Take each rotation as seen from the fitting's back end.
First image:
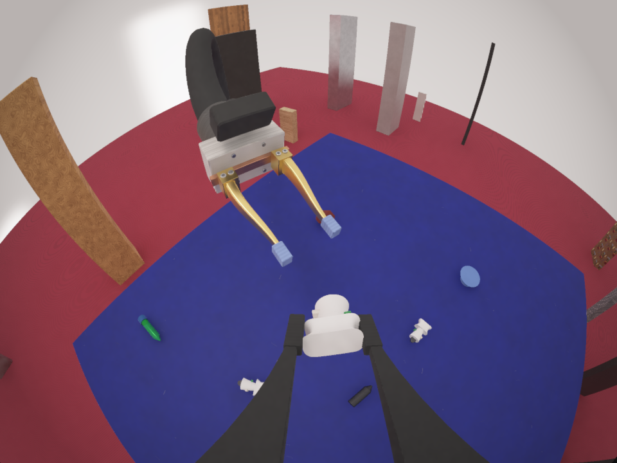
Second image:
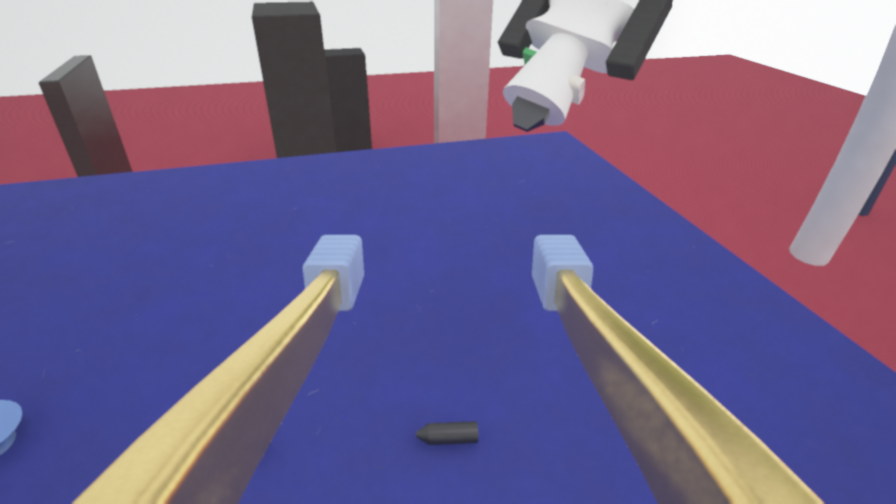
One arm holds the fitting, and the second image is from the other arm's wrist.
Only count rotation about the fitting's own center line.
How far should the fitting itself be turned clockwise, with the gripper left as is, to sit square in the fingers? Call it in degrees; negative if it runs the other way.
12
